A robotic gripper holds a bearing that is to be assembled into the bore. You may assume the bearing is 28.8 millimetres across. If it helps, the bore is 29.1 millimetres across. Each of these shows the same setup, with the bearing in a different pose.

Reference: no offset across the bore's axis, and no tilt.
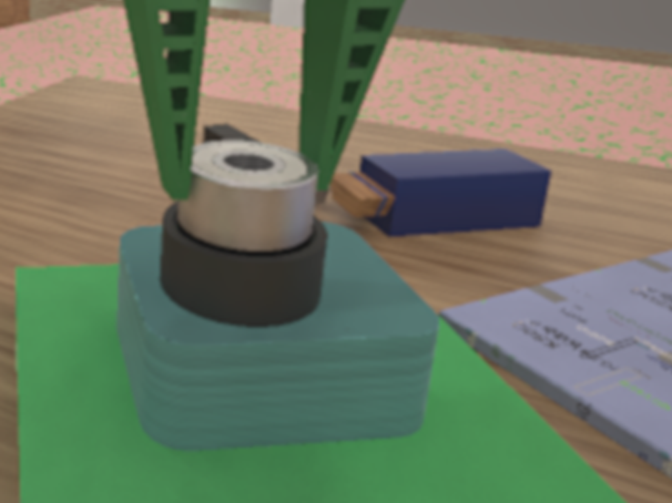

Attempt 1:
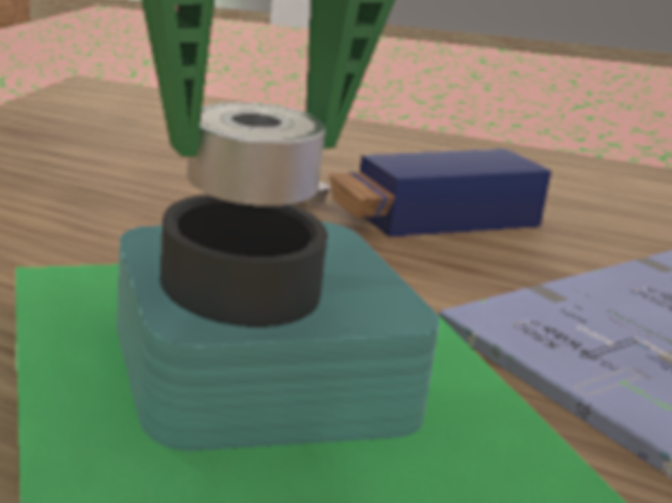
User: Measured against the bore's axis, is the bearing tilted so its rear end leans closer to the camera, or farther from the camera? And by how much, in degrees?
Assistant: 0 deg
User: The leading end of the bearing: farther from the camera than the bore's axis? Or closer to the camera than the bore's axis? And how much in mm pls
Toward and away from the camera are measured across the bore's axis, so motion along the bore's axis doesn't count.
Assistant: farther, 4.0 mm
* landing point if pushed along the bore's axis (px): [248, 216]
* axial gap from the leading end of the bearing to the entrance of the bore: 9.1 mm

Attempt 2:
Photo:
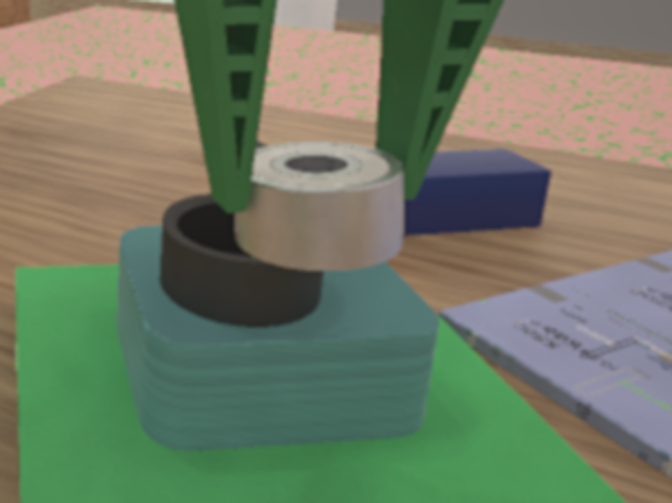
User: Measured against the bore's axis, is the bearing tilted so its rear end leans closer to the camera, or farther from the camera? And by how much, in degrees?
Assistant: farther, 2 deg
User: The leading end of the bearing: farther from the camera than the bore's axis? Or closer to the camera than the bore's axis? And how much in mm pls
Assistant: closer, 25.5 mm
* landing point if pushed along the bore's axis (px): [310, 290]
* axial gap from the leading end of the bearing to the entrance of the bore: 10.9 mm

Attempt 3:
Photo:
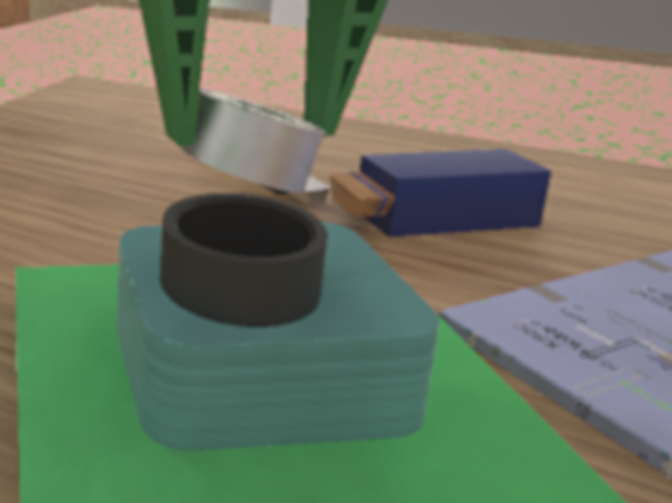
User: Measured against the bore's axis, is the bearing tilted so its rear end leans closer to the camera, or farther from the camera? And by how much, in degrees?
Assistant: farther, 11 deg
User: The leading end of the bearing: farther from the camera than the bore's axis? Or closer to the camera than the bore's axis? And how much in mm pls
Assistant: farther, 4.0 mm
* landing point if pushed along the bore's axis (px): [236, 215]
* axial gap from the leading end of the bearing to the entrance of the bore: 11.7 mm
